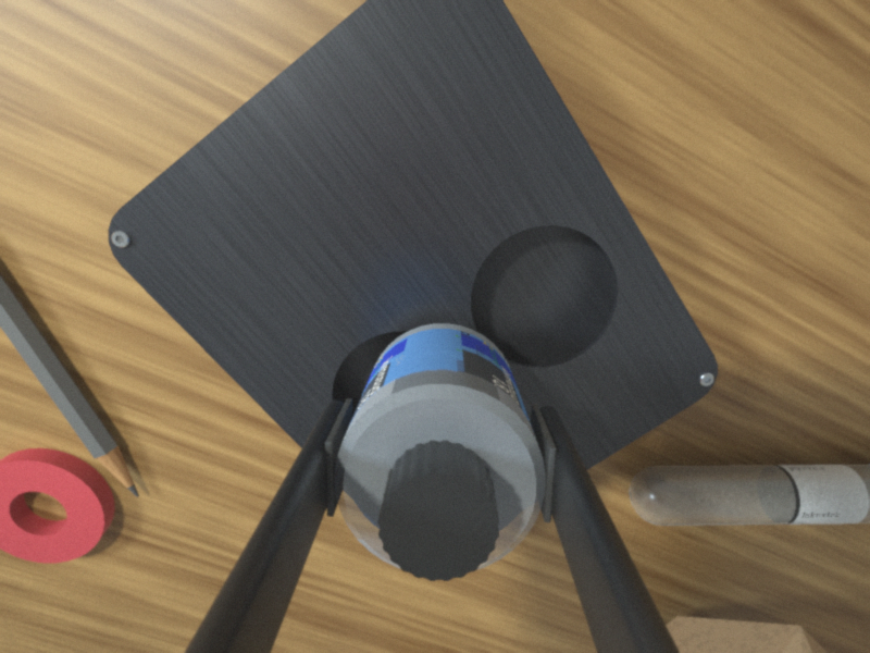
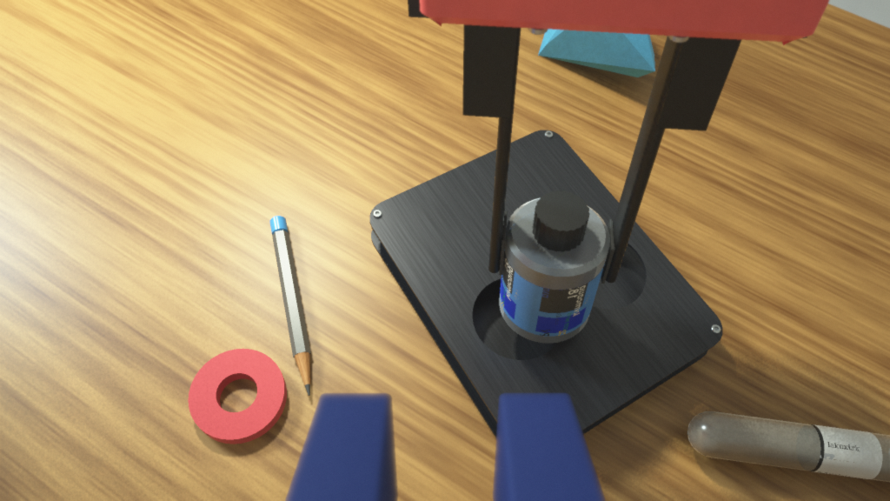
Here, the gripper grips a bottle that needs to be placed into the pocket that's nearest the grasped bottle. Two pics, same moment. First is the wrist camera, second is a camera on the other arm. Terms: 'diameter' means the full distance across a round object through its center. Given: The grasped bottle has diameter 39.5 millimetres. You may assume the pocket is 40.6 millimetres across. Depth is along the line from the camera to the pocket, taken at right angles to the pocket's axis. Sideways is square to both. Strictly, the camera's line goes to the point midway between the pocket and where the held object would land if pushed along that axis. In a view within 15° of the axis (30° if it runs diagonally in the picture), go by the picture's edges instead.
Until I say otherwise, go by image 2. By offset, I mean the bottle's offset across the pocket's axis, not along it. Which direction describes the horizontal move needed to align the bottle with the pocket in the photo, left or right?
Left

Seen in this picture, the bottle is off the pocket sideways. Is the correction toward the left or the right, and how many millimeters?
Toward the left, 9 mm

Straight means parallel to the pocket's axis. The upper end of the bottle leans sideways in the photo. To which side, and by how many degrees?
Left, 6°

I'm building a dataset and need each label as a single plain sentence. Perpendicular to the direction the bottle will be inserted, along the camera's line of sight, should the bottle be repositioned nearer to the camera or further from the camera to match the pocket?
It should be repositioned nearer to the camera.

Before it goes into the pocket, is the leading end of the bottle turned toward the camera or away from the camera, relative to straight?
toward

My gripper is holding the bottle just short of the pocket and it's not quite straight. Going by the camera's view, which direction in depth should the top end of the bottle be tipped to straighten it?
Toward the camera

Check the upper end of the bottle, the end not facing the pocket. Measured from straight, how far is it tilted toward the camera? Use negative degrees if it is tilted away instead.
-6°
